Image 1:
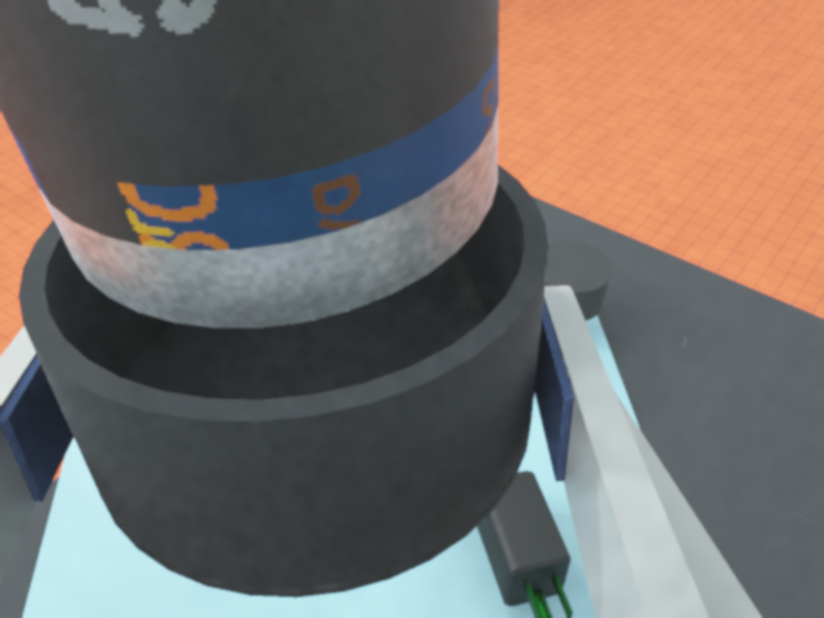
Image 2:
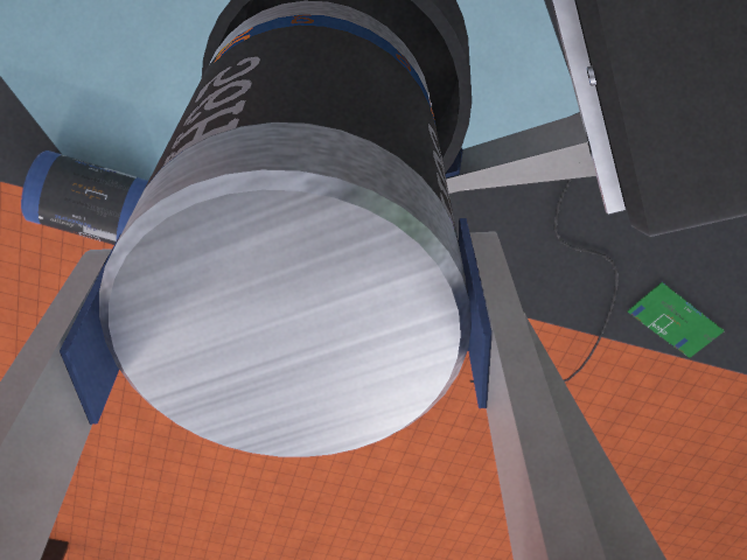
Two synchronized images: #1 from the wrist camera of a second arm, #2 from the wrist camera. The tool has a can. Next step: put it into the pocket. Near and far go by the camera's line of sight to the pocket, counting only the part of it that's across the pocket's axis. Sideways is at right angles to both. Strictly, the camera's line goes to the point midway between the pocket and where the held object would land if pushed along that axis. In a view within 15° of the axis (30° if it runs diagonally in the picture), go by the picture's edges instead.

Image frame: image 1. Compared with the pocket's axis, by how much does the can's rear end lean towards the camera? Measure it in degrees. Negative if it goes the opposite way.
5

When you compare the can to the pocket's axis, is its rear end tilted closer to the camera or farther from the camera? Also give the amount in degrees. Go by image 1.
closer, 5 deg

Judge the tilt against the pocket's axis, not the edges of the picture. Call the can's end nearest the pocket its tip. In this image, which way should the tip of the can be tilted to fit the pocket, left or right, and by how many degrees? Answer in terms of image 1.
Left, 3 degrees

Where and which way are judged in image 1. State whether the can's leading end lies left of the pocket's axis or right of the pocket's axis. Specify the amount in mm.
right, 0.5 mm

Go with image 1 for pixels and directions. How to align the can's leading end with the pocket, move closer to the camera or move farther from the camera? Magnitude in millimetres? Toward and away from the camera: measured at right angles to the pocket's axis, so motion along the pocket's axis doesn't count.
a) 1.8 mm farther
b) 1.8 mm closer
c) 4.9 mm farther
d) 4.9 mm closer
d
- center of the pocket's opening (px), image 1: x=290, y=232
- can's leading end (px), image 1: x=287, y=188
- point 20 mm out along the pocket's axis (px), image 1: x=270, y=98
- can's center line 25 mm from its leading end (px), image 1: x=249, y=17
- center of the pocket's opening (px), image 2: x=335, y=102
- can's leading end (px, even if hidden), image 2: x=316, y=116
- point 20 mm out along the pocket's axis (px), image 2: x=324, y=134
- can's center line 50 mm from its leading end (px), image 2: x=303, y=214
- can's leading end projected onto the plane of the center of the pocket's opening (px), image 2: x=319, y=110
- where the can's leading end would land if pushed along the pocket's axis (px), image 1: x=291, y=214
